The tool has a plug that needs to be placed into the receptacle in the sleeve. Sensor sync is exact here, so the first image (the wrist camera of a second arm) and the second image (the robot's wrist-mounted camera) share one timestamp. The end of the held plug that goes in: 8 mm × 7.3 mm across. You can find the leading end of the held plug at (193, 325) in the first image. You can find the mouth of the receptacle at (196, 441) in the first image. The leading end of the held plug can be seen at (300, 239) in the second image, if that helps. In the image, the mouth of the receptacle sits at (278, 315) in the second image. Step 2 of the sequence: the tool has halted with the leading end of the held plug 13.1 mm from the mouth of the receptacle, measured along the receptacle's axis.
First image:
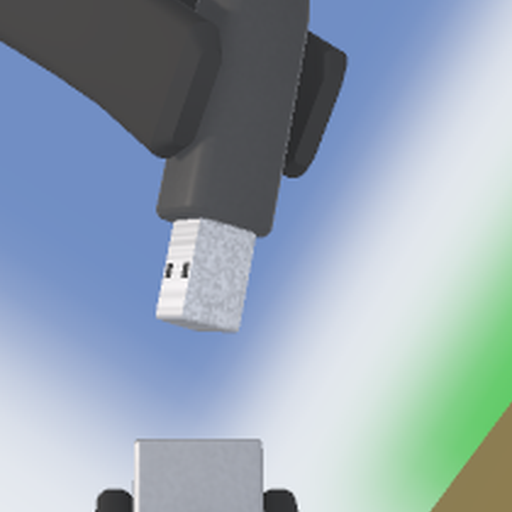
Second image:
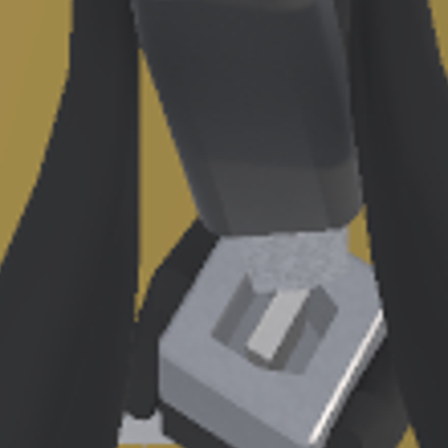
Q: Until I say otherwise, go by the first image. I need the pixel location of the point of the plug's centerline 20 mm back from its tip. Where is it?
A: (224, 161)
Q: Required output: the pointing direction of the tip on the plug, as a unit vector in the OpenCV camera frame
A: [-0.19, 0.95, -0.23]
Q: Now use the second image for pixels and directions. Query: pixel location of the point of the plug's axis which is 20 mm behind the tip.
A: (265, 116)
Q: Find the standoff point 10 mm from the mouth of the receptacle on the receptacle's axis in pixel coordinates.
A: (282, 275)
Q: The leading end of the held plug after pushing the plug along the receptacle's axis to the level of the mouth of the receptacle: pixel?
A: (294, 293)
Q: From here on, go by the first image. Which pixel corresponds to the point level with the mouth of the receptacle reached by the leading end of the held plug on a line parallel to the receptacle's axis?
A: (194, 440)
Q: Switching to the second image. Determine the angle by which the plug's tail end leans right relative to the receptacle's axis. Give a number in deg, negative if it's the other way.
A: -10
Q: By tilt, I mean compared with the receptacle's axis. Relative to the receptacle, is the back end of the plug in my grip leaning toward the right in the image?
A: No
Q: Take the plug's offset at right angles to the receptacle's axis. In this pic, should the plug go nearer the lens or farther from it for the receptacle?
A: Nearer
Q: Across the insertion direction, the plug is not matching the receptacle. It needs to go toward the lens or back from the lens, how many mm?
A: Toward the lens, 1.9 mm.
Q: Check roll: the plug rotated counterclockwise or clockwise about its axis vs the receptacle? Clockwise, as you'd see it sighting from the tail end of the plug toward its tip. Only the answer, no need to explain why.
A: Counterclockwise
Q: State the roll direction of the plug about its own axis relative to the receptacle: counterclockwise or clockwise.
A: Counterclockwise
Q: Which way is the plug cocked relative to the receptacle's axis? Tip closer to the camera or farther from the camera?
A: Closer
